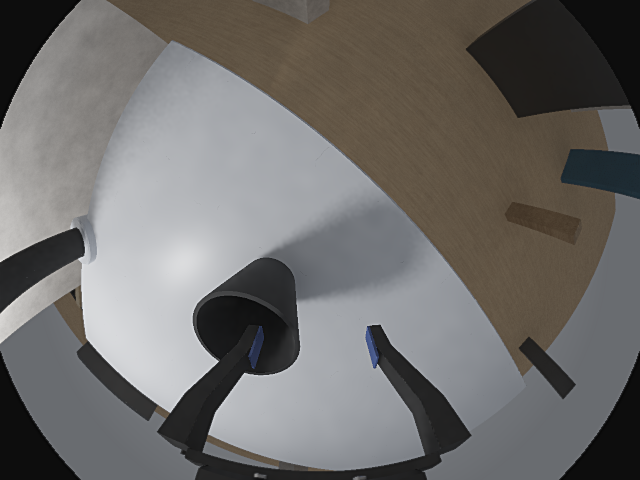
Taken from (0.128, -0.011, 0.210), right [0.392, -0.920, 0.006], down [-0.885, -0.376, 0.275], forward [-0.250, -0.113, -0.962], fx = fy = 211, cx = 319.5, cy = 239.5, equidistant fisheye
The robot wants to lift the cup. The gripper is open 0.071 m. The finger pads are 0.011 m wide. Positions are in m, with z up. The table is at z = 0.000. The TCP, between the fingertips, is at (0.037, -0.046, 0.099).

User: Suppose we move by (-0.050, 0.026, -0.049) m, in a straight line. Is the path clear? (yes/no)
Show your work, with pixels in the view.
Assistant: Path of the gripper's tip: (314, 333) to (271, 326)
Height above the table: 0.099 m to 0.050 m
After 0.058 m, a finger hits the cup at (212, 353).
Answer: no

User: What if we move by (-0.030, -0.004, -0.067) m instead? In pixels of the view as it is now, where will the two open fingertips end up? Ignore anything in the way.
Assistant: (274, 310) and (343, 311)

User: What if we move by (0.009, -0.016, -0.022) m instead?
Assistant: (291, 313) and (383, 310)
